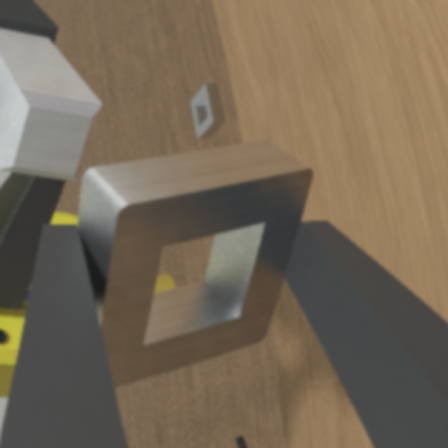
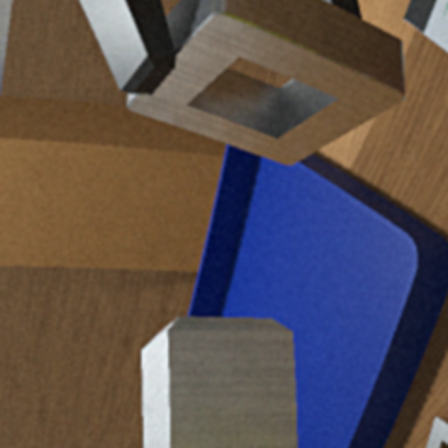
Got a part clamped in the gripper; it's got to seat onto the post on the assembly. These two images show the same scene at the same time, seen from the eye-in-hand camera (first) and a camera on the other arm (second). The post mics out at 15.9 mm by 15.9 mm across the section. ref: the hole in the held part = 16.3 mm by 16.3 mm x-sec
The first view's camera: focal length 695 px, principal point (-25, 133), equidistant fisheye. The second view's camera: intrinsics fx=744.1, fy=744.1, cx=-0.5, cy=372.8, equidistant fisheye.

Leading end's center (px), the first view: (168, 247)
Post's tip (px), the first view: (52, 141)
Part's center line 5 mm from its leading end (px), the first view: (187, 266)
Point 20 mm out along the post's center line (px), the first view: (82, 195)
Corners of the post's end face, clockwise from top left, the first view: (29, 105), (92, 117), (74, 175), (12, 166)
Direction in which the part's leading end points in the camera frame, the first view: [-0.30, -0.42, 0.86]
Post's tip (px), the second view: (212, 326)
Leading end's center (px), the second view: (260, 101)
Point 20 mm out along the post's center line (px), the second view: (203, 181)
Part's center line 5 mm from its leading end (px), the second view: (261, 72)
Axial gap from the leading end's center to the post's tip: 33 mm
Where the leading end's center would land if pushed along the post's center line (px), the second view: (282, 327)
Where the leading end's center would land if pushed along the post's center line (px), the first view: (102, 149)

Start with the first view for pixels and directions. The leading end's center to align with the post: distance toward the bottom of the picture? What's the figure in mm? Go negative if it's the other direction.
-2

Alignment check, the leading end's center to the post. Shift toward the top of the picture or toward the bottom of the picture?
Up

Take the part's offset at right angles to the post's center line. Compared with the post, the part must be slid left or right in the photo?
Left

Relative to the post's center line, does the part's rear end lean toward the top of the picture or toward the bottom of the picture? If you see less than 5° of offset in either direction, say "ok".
ok

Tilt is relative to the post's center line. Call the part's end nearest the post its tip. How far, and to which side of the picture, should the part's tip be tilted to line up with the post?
10° to the right

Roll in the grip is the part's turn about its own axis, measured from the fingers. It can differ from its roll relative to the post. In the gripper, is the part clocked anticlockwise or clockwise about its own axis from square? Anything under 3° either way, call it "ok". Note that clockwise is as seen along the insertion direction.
ok

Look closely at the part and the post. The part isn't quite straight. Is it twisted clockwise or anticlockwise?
anticlockwise

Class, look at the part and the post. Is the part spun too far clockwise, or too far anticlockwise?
anticlockwise
